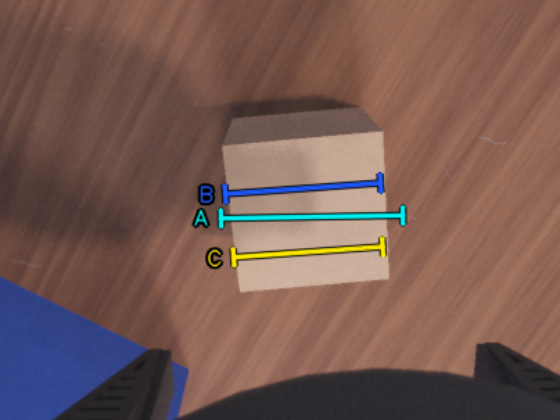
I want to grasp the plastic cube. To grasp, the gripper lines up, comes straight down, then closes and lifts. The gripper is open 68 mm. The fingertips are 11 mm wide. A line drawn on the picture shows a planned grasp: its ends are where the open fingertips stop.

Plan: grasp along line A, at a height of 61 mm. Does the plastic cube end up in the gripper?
No.
